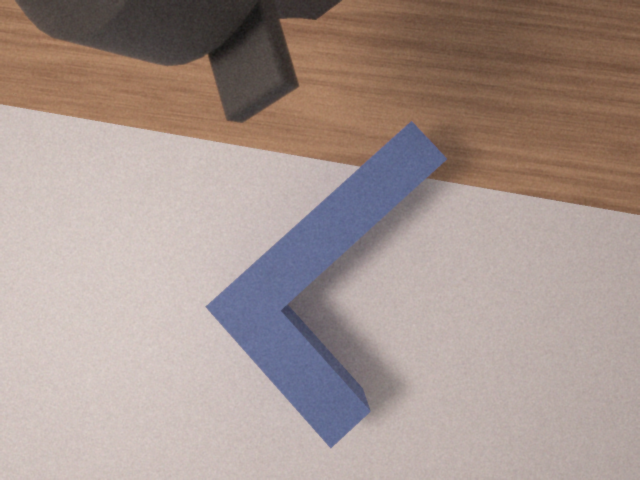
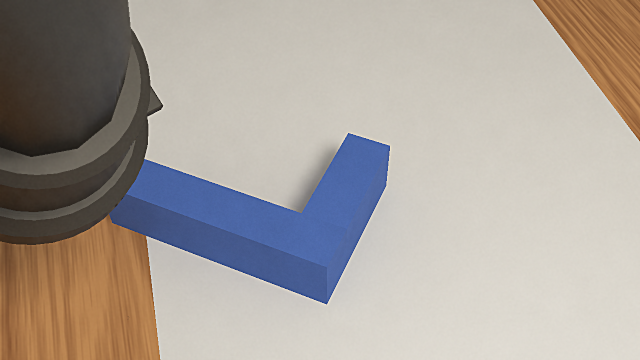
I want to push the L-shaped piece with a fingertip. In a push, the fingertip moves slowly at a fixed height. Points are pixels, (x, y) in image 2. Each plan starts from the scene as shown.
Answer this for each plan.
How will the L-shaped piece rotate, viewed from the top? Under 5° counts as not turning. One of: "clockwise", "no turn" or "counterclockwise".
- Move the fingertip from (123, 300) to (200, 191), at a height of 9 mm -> clockwise
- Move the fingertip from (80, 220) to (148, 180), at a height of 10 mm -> clockwise
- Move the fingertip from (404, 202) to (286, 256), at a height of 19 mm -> clockwise
